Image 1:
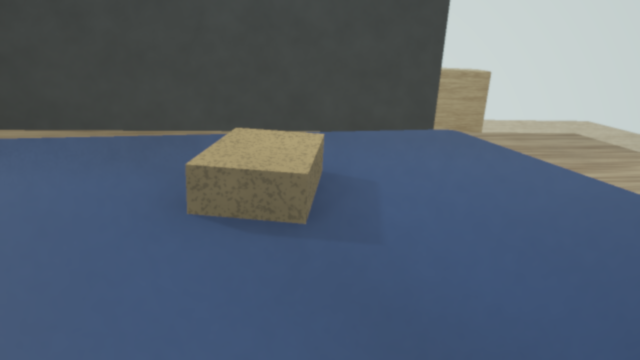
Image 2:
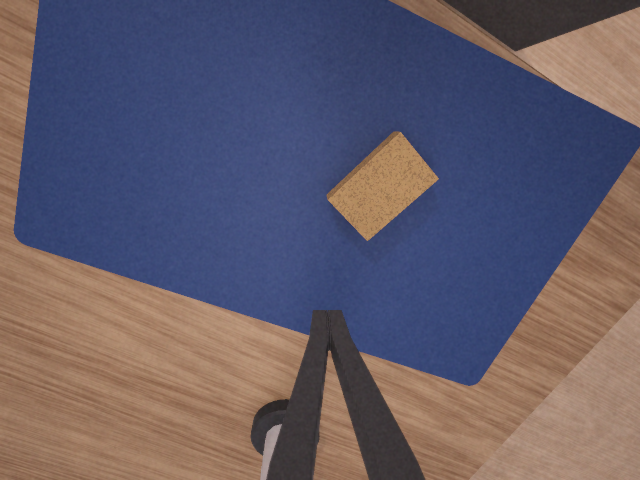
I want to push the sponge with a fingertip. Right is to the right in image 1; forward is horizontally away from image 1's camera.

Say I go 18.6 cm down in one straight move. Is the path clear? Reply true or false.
true
